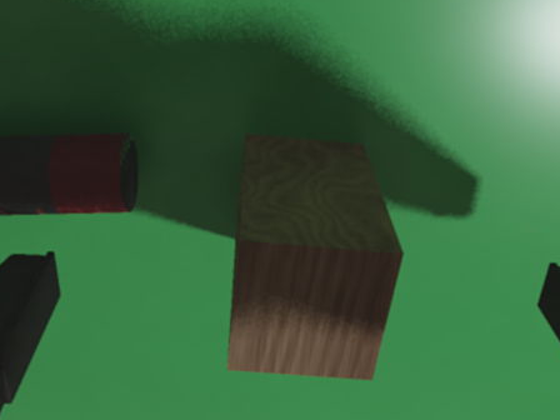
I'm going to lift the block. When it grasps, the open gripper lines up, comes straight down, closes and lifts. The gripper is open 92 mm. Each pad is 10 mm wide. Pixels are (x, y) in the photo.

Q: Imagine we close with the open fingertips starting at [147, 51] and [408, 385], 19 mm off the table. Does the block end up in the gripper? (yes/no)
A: yes
